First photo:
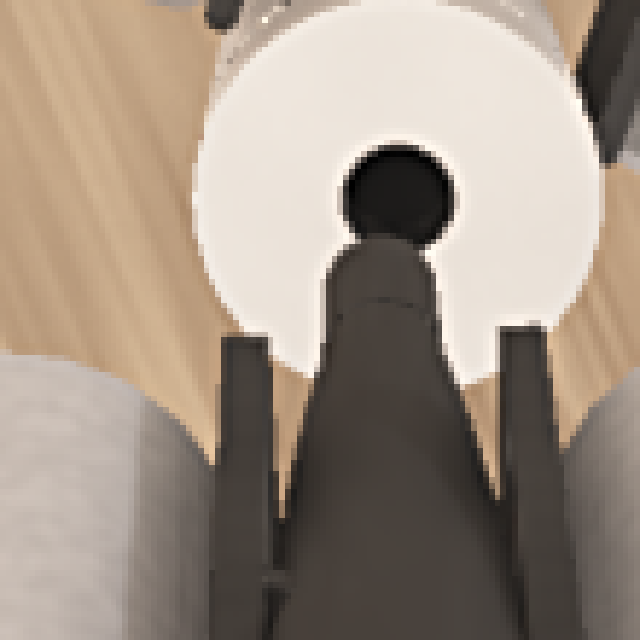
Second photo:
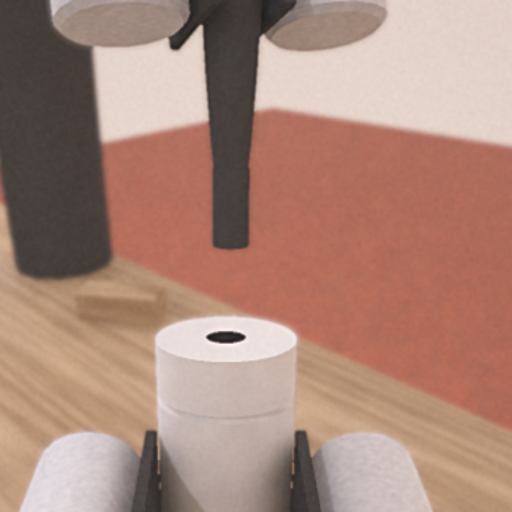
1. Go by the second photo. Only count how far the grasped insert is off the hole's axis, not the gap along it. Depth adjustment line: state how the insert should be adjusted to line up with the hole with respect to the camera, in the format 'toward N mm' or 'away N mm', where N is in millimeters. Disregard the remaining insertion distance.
toward 1.0 mm

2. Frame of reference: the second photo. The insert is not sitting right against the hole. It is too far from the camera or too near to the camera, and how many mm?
Too far from the camera, by 1.0 mm.
